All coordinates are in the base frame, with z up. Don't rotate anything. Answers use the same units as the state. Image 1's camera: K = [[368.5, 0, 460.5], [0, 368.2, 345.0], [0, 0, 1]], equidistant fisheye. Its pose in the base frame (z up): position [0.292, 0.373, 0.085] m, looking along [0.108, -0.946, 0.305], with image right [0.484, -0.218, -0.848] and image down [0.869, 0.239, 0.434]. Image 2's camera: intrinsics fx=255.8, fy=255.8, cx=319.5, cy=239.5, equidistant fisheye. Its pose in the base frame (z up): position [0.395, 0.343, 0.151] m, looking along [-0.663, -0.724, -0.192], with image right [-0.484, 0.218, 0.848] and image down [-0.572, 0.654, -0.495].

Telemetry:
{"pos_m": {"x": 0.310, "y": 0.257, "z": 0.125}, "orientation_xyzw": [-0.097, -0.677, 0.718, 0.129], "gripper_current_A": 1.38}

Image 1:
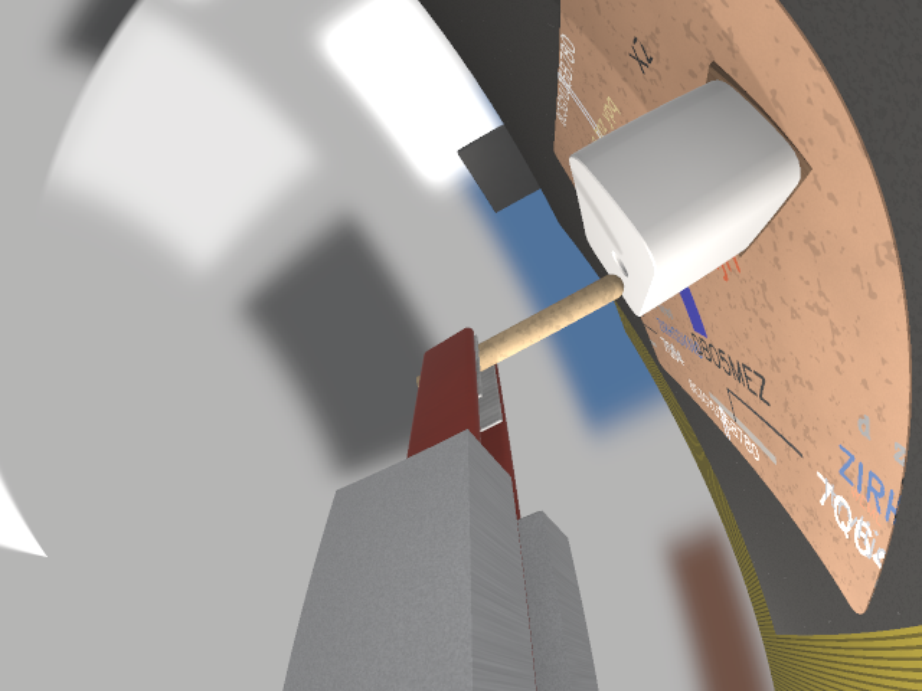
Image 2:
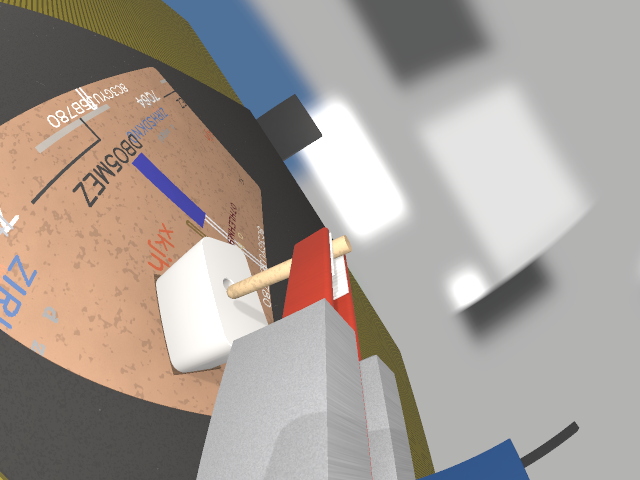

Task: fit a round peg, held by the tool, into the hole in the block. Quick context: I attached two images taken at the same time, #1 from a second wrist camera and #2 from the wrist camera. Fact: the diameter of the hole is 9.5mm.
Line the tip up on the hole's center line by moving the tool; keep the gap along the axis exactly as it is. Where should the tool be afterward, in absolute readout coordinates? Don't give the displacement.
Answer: {"x": 0.306, "y": 0.246, "z": 0.126}
